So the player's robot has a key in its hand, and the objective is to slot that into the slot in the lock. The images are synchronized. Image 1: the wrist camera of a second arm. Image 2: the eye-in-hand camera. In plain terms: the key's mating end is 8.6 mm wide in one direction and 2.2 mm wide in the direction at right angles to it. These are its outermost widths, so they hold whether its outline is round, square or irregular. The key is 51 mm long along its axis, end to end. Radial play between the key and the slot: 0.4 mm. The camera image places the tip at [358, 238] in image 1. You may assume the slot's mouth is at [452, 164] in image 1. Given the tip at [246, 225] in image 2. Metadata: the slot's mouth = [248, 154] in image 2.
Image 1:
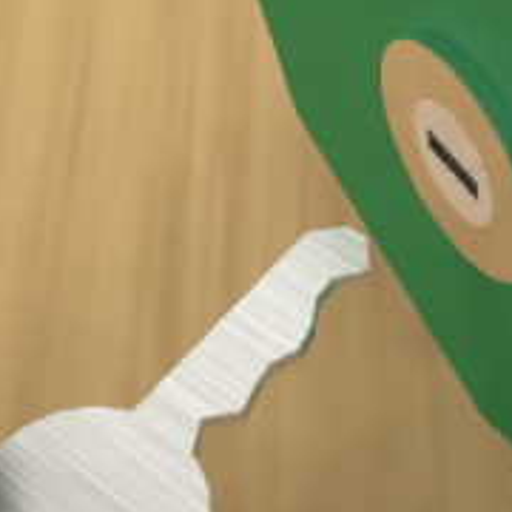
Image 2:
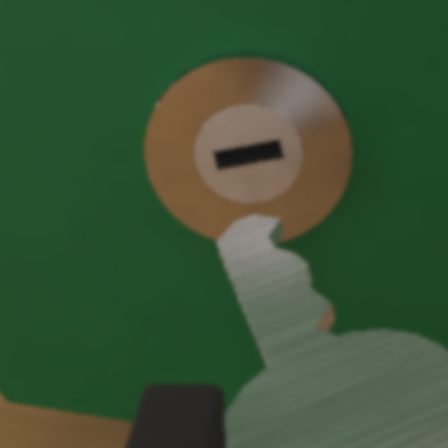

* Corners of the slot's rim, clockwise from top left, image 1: [427, 127], [477, 183], [477, 201], [428, 145]
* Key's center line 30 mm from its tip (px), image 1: [154, 455]
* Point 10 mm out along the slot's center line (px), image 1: [370, 206]
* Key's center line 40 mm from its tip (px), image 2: [353, 439]
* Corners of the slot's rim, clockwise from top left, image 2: [212, 151], [279, 138], [284, 158], [217, 170]
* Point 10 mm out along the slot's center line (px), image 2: [240, 190]
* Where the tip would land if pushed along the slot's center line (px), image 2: [255, 180]
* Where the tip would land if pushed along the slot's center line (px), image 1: [452, 188]
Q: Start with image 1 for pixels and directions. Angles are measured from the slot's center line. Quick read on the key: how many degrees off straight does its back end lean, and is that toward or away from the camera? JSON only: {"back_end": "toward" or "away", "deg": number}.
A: {"back_end": "toward", "deg": 9}
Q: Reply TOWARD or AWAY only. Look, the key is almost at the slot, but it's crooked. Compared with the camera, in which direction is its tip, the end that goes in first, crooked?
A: AWAY
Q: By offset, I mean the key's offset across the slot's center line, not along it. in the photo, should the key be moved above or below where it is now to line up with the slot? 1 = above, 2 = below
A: 1
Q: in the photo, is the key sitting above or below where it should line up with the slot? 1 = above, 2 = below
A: 2
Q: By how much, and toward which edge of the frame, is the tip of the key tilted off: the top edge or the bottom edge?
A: 17° toward the top edge
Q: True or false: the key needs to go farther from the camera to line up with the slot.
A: False
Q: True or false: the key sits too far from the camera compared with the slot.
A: True
